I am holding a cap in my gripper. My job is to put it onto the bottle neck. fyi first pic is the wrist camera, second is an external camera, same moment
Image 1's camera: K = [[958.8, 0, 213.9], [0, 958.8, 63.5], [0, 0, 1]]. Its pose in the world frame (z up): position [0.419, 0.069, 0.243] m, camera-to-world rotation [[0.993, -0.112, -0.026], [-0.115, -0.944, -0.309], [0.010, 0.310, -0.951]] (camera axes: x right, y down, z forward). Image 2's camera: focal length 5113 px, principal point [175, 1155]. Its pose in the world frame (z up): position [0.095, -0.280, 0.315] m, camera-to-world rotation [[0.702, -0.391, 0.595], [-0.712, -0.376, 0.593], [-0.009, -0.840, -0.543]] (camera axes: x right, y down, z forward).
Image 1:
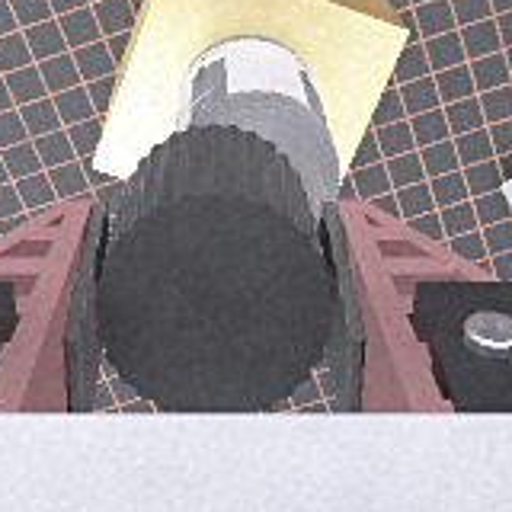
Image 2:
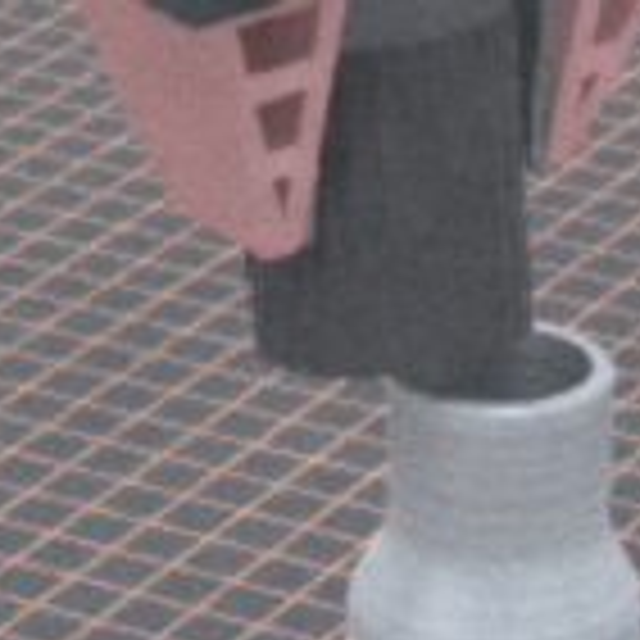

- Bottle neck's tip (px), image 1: [265, 248]
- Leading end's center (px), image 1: [214, 215]
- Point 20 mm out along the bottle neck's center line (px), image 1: [275, 330]
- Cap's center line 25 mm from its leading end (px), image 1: [214, 291]
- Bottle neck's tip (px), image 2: [501, 364]
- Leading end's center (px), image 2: [393, 332]
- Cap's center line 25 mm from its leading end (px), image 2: [371, 61]
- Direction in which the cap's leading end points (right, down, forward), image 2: [0.10, 0.88, 0.46]
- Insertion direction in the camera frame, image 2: [0.01, 0.84, 0.54]
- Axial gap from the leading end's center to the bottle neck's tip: 2.9 mm
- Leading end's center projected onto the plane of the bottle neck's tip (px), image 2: [393, 361]
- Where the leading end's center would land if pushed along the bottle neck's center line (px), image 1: [214, 205]

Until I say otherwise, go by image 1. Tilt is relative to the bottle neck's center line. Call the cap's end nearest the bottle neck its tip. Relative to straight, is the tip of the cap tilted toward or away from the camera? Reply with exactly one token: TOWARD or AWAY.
AWAY

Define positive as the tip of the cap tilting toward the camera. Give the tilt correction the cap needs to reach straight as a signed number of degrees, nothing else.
8

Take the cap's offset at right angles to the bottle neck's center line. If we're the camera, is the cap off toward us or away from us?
toward us

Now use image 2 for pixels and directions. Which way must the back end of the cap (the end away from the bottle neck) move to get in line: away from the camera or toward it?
Toward it

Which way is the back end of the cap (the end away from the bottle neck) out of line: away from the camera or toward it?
Away from the camera
